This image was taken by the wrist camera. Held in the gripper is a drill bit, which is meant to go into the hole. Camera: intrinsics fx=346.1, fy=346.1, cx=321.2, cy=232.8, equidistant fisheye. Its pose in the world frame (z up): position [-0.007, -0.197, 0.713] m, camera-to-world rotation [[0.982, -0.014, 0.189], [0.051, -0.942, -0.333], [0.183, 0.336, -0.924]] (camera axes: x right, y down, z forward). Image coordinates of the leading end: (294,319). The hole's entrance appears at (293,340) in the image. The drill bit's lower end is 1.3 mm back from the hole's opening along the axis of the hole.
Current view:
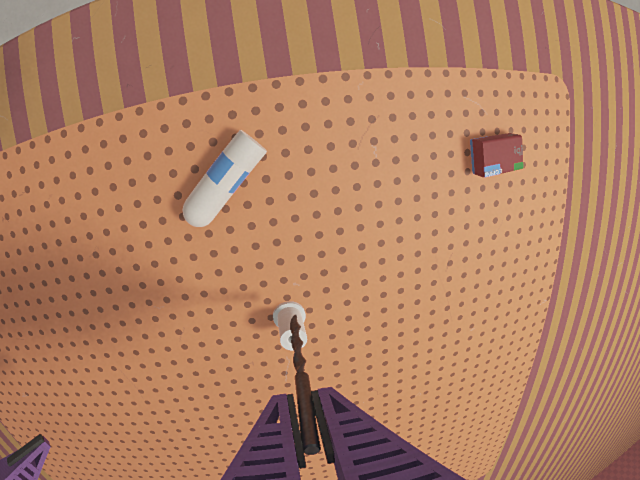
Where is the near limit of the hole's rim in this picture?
(292,335)
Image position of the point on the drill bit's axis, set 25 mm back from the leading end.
(298,351)
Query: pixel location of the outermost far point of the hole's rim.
(294,344)
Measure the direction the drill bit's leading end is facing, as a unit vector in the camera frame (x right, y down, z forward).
[-0.13, -0.26, 0.96]
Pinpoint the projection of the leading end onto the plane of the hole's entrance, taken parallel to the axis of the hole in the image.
(294,317)
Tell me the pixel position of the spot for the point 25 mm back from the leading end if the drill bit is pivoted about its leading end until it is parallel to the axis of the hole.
(302,354)
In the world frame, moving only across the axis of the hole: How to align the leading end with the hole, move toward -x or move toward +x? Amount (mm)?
-x, 0.1 mm
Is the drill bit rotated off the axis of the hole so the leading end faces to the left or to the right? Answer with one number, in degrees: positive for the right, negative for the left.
3
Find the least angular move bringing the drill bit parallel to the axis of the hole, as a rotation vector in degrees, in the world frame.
[5, 3, 0]
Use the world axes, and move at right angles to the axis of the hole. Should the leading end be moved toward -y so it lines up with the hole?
Yes
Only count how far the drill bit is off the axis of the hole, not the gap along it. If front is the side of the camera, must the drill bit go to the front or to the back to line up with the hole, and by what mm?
To the back, 12.5 mm.
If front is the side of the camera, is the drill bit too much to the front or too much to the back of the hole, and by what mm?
Too much to the front, 12.5 mm.
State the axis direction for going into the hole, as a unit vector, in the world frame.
[0.00, 0.00, -1.00]
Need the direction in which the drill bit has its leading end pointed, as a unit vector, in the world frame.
[0.06, -0.08, -1.00]
